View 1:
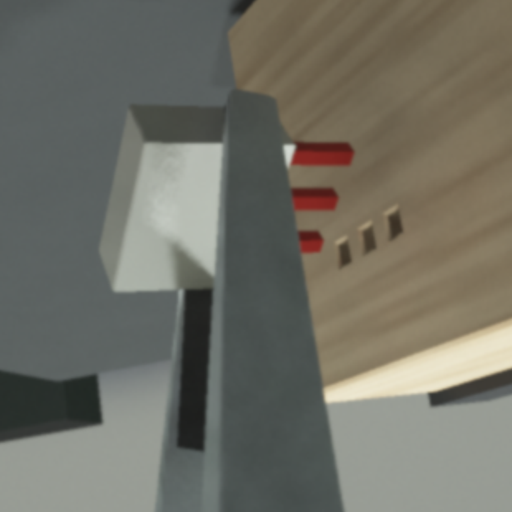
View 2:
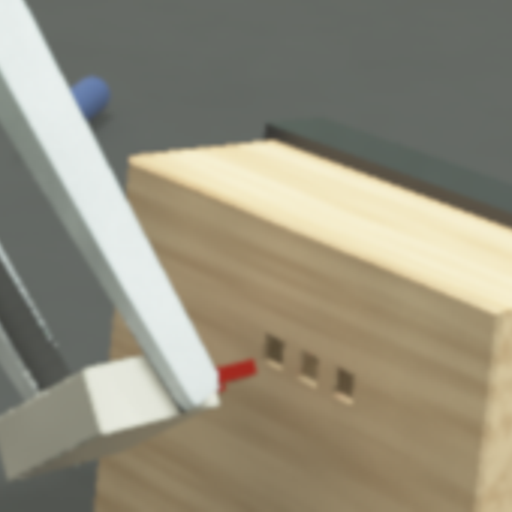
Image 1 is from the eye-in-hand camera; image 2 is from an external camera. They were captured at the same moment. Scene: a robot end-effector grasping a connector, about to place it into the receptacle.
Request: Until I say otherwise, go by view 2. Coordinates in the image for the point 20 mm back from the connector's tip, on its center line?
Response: (114, 410)
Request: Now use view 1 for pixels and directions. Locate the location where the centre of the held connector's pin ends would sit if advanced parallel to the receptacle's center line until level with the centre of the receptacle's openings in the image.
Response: (390, 197)
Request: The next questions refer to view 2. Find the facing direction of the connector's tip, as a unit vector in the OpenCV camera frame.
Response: [0.71, 0.00, 0.71]
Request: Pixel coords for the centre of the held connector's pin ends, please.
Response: (220, 384)
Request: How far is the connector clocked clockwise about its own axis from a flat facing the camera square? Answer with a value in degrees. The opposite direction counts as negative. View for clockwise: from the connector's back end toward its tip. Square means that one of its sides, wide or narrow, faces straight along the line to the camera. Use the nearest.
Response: -8
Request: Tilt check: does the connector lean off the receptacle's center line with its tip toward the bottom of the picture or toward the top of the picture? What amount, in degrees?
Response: 2° up
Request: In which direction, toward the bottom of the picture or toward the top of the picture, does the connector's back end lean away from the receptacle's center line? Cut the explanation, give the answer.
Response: Down
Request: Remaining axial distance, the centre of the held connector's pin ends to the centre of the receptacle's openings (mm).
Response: 9.6 mm
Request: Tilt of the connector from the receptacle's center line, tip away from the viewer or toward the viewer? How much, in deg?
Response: 1° away
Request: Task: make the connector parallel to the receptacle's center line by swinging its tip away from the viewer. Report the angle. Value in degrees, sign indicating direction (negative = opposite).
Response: -1
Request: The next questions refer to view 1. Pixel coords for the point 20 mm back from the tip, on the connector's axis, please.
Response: (205, 199)
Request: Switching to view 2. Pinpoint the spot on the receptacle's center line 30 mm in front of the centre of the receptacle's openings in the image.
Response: (148, 399)
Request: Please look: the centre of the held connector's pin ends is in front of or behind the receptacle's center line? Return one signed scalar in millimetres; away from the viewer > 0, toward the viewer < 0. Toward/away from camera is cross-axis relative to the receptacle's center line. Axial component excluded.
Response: 9.4
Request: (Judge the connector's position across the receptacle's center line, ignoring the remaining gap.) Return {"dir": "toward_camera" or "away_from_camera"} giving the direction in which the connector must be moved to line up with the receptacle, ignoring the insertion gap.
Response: {"dir": "toward_camera"}
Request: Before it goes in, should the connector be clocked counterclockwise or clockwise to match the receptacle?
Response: clockwise
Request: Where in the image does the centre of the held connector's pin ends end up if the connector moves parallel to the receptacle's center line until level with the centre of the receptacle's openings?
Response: (268, 374)
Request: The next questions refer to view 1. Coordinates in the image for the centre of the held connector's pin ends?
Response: (333, 198)
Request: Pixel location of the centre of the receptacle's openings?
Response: (366, 238)
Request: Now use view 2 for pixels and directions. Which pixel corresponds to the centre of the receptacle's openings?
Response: (307, 367)
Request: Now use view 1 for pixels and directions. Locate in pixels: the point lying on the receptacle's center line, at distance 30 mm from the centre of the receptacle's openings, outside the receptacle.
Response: (186, 245)
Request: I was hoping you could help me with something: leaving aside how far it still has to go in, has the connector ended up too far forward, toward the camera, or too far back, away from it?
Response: forward
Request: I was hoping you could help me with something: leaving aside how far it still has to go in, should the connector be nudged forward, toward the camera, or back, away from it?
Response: back
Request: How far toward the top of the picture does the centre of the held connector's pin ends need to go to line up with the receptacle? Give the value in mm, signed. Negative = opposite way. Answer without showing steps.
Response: -6.1
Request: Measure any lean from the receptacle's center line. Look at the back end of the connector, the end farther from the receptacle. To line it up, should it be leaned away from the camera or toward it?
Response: Toward it
